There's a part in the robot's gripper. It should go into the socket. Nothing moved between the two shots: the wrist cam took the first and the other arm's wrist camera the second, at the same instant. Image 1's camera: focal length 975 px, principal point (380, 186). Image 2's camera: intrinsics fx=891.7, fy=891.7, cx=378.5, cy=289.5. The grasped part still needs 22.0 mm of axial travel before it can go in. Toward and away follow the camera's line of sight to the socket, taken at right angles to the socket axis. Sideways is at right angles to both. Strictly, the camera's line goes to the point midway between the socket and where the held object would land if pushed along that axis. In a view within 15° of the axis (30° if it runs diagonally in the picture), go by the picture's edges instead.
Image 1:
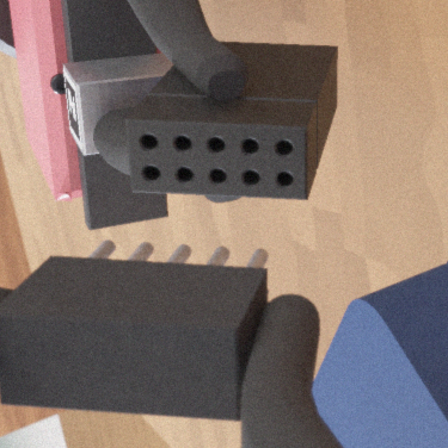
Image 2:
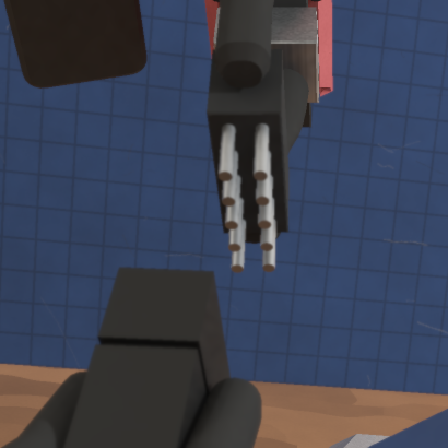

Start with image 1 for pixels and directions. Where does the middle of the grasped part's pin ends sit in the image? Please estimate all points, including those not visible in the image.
(185, 268)
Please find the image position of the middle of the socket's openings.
(217, 161)
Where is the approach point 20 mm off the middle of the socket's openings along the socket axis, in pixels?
(184, 218)
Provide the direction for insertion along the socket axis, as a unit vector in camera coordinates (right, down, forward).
[0.06, -0.40, 0.91]
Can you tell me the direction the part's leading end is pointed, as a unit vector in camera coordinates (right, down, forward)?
[0.09, -0.31, 0.95]
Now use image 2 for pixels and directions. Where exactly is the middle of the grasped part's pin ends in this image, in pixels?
(248, 224)
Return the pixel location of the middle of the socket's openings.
(181, 334)
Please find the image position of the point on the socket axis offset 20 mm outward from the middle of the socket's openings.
(204, 231)
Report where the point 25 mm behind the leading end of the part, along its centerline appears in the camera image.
(253, 120)
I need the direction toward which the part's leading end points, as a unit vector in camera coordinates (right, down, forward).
[0.06, 0.77, -0.64]
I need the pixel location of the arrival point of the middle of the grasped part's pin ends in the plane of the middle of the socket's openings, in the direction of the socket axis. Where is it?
(227, 337)
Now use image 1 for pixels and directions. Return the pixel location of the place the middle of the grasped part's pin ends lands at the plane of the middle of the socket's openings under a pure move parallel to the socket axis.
(220, 199)
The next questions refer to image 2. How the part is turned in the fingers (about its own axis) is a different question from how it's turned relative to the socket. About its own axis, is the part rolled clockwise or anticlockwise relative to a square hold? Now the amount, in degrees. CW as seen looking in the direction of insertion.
0°
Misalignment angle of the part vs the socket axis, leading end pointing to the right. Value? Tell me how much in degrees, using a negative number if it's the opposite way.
6
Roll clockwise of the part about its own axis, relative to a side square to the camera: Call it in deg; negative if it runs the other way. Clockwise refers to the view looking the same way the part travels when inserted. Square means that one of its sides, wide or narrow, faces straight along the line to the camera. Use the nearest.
6
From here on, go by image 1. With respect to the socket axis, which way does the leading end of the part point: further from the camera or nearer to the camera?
further
